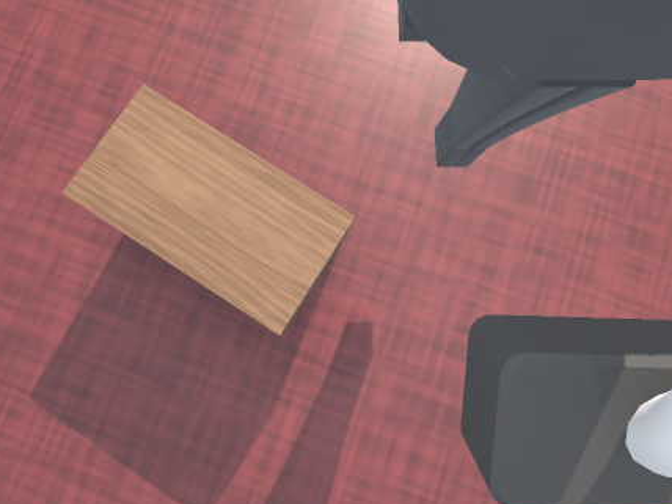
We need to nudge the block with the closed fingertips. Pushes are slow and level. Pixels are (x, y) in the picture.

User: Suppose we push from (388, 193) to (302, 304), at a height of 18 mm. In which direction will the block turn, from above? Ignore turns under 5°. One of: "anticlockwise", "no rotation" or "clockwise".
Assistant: clockwise
